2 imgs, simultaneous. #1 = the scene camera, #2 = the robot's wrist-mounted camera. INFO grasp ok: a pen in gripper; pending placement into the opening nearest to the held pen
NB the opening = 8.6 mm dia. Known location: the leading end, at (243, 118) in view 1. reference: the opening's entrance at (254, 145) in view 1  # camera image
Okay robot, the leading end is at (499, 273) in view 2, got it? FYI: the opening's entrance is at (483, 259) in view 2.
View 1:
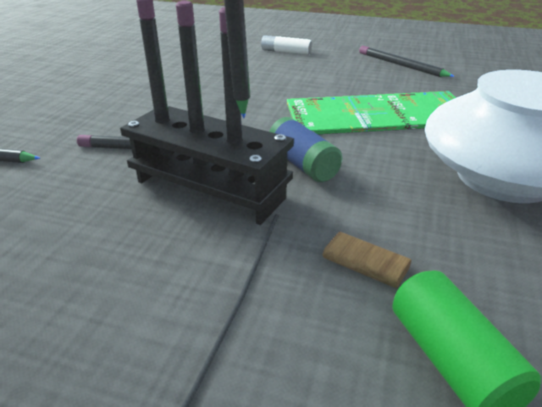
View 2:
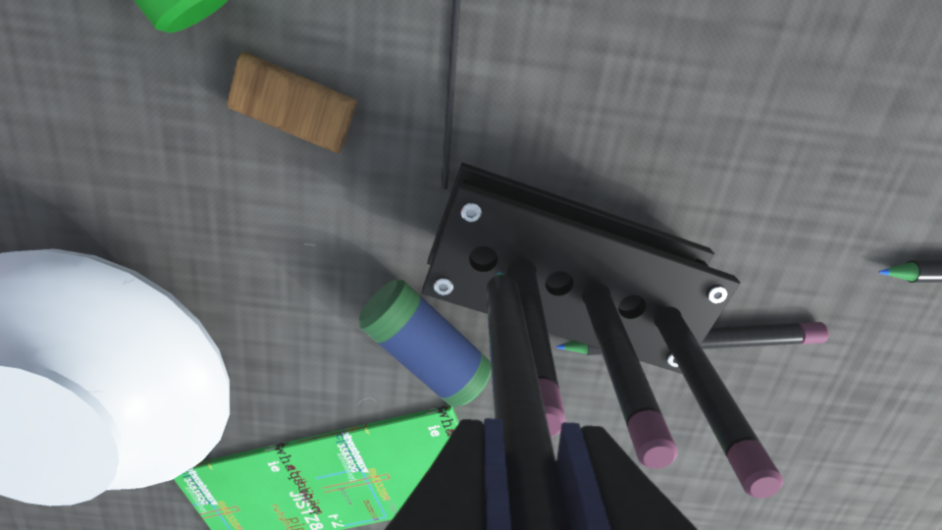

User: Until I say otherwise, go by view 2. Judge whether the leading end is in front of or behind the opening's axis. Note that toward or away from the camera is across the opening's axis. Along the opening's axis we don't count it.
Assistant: in front
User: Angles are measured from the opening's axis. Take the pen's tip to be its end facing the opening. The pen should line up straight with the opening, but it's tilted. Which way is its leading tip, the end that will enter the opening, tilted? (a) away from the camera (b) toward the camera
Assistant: a
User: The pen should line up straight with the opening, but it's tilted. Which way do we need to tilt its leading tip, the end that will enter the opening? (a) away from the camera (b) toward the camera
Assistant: b
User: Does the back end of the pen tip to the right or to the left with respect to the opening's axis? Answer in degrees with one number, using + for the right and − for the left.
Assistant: 1
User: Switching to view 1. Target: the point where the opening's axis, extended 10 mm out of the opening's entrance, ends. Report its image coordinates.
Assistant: (254, 127)
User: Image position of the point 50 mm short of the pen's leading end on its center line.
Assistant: (235, 15)
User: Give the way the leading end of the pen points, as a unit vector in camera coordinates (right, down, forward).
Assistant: [0.04, 0.74, 0.67]
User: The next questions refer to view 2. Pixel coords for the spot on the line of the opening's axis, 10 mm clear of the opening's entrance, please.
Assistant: (483, 274)
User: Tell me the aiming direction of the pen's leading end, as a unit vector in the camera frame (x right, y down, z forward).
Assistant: [0.00, -0.34, 0.94]
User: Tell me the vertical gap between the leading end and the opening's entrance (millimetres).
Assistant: 17.0 mm
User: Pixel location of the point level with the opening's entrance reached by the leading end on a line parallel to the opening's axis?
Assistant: (497, 246)
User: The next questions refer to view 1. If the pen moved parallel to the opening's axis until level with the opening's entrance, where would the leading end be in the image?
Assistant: (245, 148)
